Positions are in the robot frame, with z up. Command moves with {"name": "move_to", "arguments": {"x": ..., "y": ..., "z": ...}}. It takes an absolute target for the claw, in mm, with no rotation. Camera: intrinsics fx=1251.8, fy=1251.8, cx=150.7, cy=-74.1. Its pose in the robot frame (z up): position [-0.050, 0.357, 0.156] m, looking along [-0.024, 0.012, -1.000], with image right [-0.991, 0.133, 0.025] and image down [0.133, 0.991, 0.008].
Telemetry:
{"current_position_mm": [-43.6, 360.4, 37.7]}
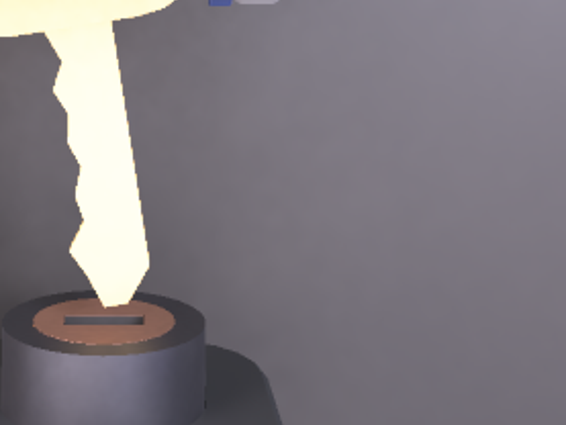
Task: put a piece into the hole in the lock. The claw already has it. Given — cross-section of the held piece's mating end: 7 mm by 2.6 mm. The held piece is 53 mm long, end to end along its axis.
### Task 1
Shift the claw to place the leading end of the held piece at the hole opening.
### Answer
{"name": "move_to", "arguments": {"x": -42.2, "y": 362.3, "z": 36.4}}

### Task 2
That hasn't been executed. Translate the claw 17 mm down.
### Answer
{"name": "move_to", "arguments": {"x": -43.6, "y": 360.4, "z": 20.7}}
